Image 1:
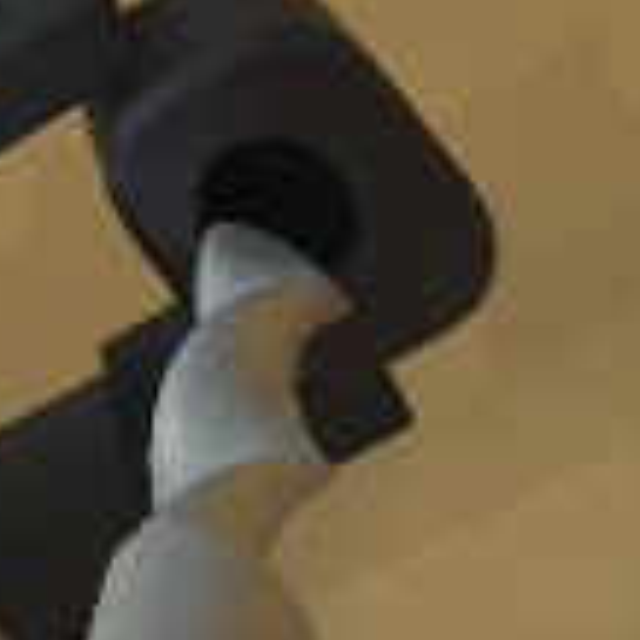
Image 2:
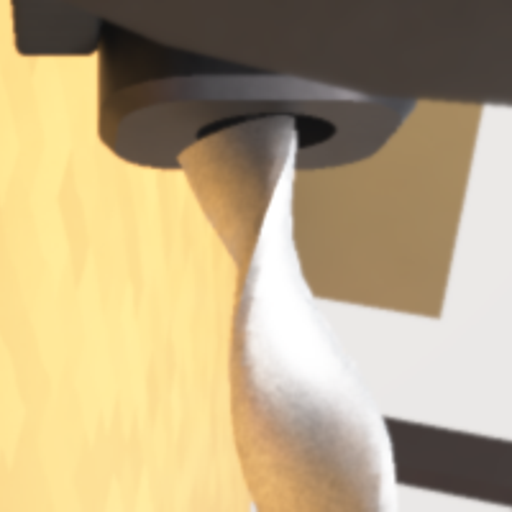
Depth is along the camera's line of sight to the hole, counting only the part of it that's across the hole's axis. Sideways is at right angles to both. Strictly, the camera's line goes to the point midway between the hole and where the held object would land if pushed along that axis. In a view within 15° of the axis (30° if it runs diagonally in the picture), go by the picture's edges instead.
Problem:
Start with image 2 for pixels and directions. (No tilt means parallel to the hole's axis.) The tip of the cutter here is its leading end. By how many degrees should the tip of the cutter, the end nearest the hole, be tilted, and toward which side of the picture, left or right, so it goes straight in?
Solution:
9.5° to the right

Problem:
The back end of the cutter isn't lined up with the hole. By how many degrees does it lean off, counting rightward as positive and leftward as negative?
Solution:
+9.5°

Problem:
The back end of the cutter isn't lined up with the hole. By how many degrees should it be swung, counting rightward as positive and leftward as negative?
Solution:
-9.5°

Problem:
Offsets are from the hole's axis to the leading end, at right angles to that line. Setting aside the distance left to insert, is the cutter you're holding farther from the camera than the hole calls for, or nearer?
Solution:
Nearer

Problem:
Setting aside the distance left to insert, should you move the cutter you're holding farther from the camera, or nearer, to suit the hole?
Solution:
Farther

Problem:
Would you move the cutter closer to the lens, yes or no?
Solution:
No

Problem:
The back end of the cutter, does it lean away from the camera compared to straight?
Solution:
No

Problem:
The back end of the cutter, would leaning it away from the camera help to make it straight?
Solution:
Yes

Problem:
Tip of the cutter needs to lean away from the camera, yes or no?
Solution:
No

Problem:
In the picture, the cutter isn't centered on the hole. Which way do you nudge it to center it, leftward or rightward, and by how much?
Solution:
Rightward, 2 mm
